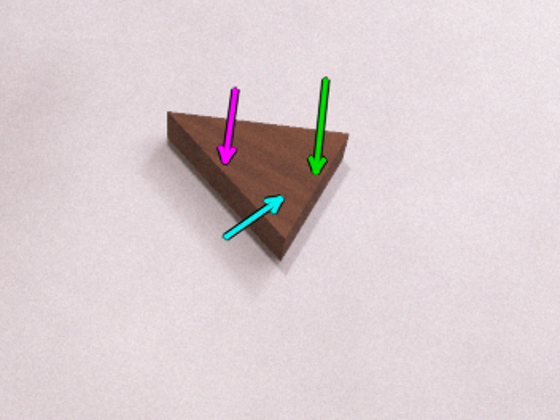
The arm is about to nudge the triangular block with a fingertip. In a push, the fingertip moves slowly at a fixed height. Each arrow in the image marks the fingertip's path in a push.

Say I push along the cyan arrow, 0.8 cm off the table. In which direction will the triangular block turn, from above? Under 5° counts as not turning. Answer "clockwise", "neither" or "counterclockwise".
counterclockwise
